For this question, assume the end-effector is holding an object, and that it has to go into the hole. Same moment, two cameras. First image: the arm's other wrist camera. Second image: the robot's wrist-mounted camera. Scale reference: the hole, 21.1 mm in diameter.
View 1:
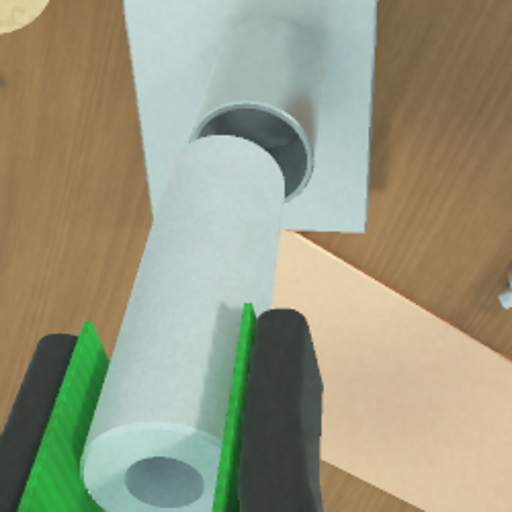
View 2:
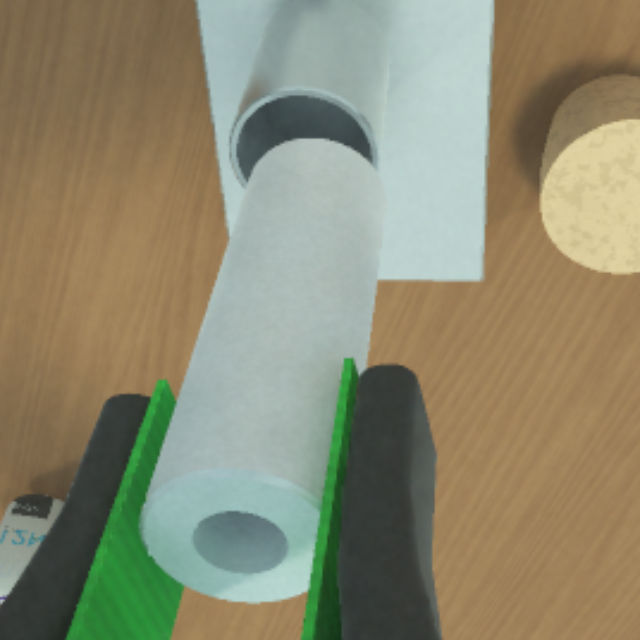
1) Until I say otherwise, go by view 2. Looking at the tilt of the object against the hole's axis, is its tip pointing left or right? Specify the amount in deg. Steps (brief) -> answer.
Tip at (317, 199)
50 mm back along its center line: (264, 435)
If it were straight, that would be at (276, 434)
The difference has a component of 11.0 px left
At about 8.97 px/mm, that's 11.0 / 8.97 = 1.2 mm
Its rear end leans asin(1.2 / 50) = 1° that way, so its tip points right
Answer: 1 degree right
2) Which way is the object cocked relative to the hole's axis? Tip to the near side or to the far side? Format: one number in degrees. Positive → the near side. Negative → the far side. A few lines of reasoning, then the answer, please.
If it were straight, the object would be seen about 32° from end-on
It's seen about 33° from end-on
Its rear end leans 33 - 32 = 1° to the far side, so its tip points to the near side
Answer: 1
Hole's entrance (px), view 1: (250, 158)
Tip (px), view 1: (226, 186)
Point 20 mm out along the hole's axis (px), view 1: (236, 221)
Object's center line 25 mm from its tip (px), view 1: (208, 274)
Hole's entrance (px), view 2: (304, 157)
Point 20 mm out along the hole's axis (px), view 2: (290, 227)
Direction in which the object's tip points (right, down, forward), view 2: [0.01, -0.63, 0.77]
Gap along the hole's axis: 11.0 mm
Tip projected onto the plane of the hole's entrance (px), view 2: (324, 162)
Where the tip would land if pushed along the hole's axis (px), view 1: (234, 153)
